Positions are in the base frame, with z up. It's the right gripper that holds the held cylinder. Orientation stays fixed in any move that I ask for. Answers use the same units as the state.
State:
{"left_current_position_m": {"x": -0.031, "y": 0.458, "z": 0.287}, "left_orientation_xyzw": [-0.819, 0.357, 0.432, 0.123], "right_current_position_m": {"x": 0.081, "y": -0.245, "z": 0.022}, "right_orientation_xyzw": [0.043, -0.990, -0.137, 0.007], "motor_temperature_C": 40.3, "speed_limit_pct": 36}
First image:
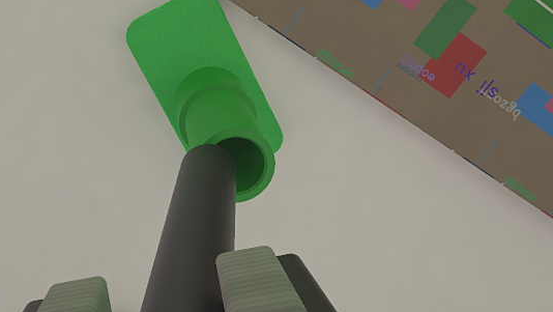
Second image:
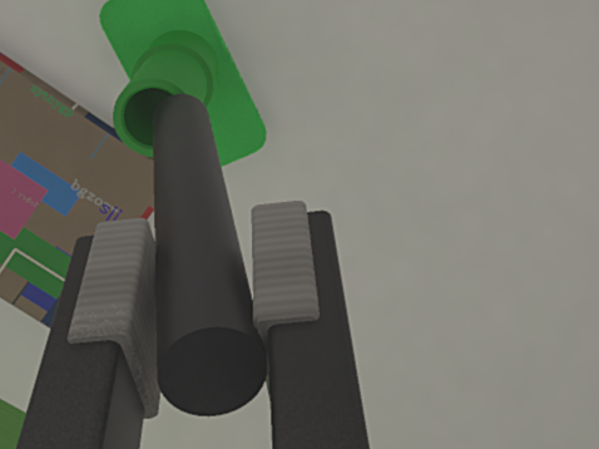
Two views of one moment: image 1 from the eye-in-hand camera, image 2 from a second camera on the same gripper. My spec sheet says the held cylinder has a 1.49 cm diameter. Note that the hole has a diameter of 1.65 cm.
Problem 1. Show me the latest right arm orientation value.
[0.043, -0.990, -0.137, 0.007]
